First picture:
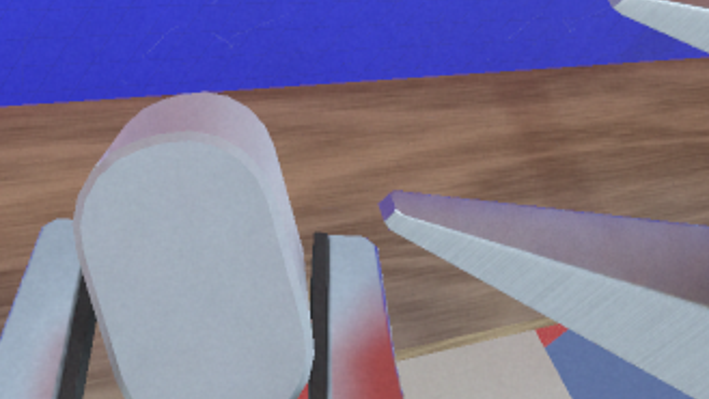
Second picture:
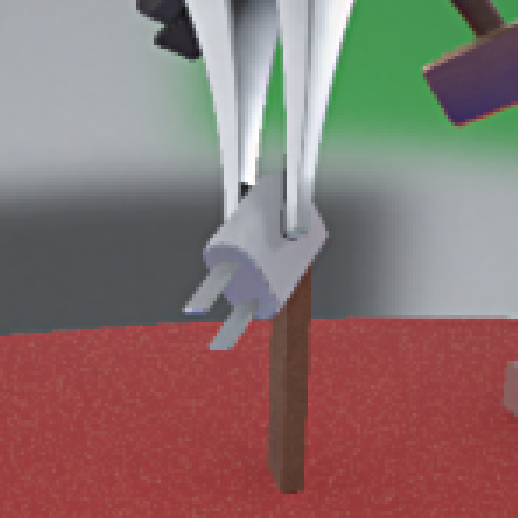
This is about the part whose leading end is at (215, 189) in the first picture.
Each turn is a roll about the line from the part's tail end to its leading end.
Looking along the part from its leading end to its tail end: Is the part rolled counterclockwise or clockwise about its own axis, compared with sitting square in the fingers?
Clockwise

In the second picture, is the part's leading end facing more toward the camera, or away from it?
Toward
